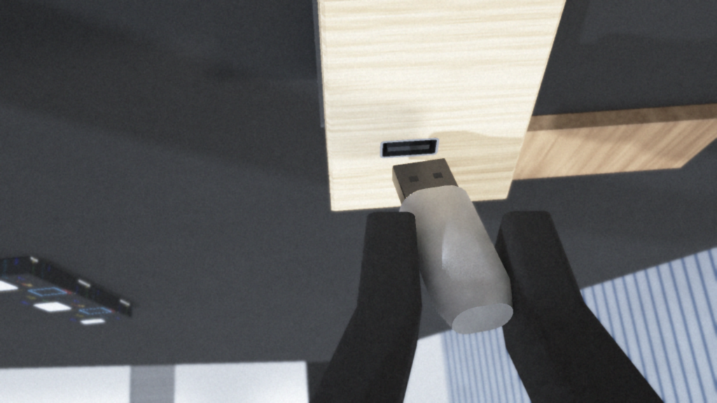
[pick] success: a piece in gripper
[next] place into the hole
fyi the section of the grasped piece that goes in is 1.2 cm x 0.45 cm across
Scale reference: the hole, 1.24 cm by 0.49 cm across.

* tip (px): [418, 168]
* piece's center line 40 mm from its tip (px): [478, 308]
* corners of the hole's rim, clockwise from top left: [382, 142], [437, 139], [435, 153], [382, 156]
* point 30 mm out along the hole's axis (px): [429, 259]
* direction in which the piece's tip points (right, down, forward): [-0.20, -0.66, 0.73]
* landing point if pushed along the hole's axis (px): [414, 146]
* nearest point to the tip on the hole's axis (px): [413, 169]

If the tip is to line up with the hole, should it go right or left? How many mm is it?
left, 1.1 mm

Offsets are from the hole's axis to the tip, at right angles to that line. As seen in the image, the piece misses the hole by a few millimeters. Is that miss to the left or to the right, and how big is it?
To the right, 1.1 mm

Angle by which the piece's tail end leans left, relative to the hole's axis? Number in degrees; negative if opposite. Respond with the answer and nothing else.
-8.4

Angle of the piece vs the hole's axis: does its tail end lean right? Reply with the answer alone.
yes

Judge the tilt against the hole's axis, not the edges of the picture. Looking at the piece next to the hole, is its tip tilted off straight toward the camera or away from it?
Its tip is tilted off away from the camera.
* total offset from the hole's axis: 1.1 mm
